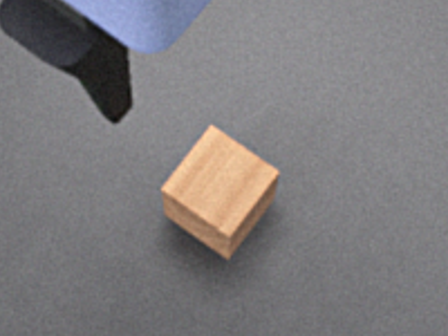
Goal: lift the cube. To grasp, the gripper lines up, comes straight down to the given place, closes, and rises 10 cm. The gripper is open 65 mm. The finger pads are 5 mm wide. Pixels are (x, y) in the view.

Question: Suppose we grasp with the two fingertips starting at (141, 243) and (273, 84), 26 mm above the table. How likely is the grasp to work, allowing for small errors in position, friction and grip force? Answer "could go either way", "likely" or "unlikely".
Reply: could go either way
